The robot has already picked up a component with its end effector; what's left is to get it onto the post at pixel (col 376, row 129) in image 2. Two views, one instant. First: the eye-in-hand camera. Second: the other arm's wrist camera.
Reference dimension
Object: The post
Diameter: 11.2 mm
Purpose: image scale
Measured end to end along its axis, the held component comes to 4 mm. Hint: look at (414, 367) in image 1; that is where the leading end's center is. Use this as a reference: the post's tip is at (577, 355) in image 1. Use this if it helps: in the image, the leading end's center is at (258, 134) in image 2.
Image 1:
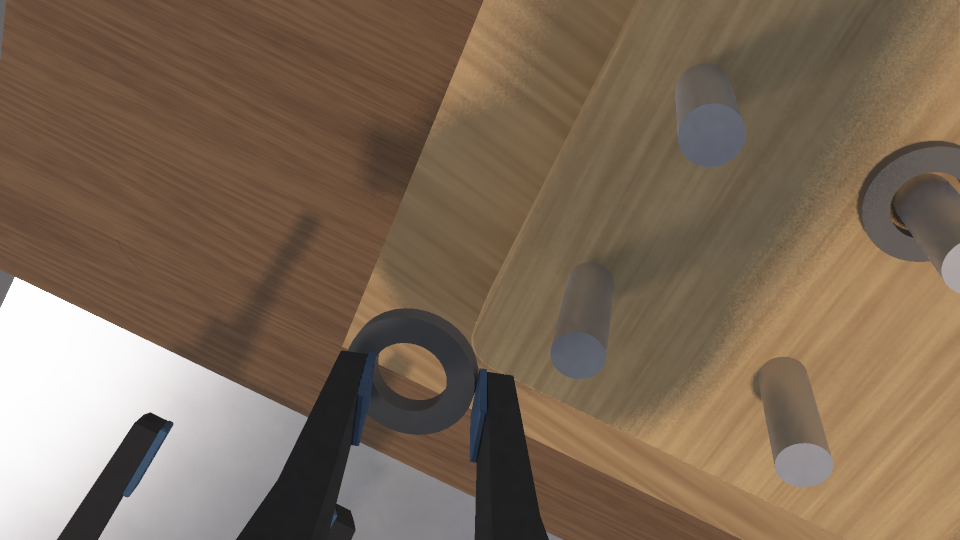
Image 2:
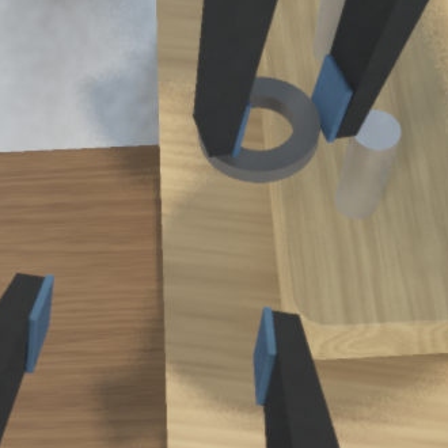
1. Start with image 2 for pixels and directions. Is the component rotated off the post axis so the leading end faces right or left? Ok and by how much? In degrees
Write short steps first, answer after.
Leading end at (258, 134)
10 mm back along its center line: (259, 103)
If it were straight, that would be at (260, 105)
The difference has a component of 1.7 px left
At about 5.02 px/mm, that's 1.7 / 5.02 = 0.3 mm
Its tail end leans asin(0.3 / 10) = 2° that way, so its leading end points right
Final answer: Right, 2°

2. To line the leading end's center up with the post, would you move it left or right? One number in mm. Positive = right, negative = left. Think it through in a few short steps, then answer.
Leading end at (258, 134), post at (376, 129)
Gap along the axis ≈ 14.2 mm
Pushed straight on, it lands at (255, 171)
Its miss has a component of 111.1 px left
Scale that way ≈ 4.43 px/mm
Offset = 111.1 / 4.43 = 25.1 mm
Final answer: +25.1

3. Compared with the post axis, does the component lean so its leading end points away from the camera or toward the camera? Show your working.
If it were straight, the component would be seen about 35° from end-on
It's seen about 39° from end-on
Its tail end leans 39 - 35 = 4° away from the camera, so its leading end points toward the camera
Final answer: Toward

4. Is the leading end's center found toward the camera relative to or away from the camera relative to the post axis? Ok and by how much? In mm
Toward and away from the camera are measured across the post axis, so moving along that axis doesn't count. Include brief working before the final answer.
Image 2: leading end at (258, 134), post at (376, 129)
Image 1: leading end at (414, 367), post at (577, 355)
Let g be the gap along the axis, d the offset away from image 2's camera, and s the offset to the right in image 2
s ≈ -25.1 mm
In image 2 it looks -7.3 mm out along the axis: 0.59 g + 0.8 d + 0.09 s = -7.3
In image 1 it looks 7.9 mm out along the axis: 0.54 g - 0.71 d + 0.47 s = 7.9
Solving: g = 14.3 mm, d = -16.9 mm
Final answer: Toward, 16.9 mm
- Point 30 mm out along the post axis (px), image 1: (561, 449)
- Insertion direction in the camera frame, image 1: [0.20, -0.44, 0.88]
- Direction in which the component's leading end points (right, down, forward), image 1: [0.19, -0.38, 0.91]
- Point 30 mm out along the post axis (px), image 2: (401, 42)
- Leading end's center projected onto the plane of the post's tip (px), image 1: (433, 330)

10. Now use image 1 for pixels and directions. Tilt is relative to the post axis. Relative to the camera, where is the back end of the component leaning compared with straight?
Toward the camera
